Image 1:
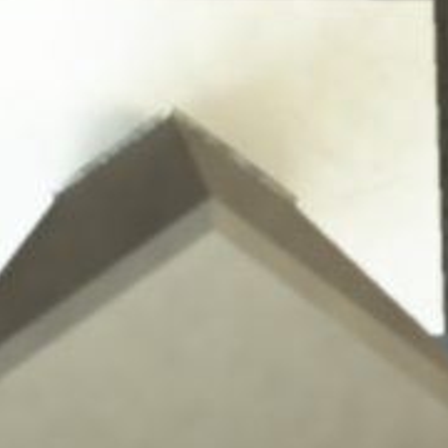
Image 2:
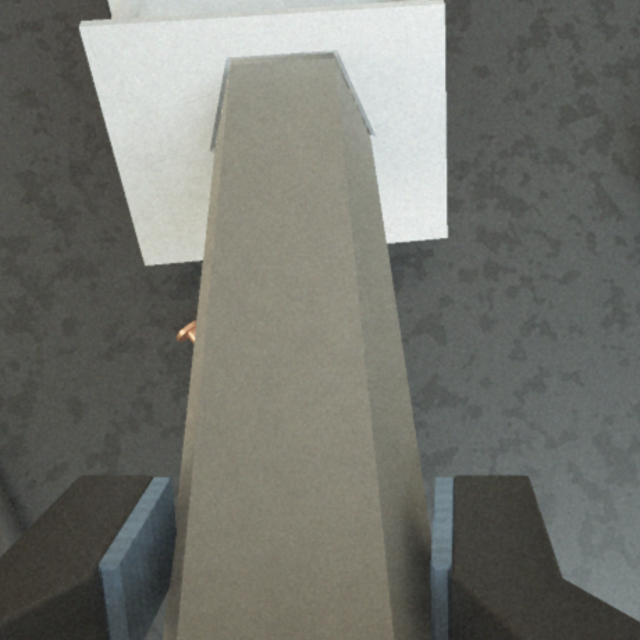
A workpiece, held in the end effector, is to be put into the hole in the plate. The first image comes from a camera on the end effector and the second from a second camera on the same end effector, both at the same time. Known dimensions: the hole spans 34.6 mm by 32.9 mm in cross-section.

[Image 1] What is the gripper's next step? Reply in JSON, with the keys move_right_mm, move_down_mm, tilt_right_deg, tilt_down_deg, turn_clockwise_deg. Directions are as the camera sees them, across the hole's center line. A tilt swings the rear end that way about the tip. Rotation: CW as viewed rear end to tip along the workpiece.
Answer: {"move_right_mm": 0.0, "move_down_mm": 0.0, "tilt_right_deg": 0, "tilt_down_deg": 0, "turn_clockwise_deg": 0}
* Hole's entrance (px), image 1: (172, 234)
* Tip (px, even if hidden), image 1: (172, 234)
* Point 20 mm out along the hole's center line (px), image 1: (174, 251)
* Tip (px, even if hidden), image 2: (290, 121)
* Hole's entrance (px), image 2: (290, 120)
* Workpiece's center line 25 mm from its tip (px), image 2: (291, 183)
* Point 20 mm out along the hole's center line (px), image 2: (292, 169)
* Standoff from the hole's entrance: 0.2 mm
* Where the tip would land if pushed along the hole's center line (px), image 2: (290, 120)
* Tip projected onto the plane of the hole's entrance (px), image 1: (172, 234)
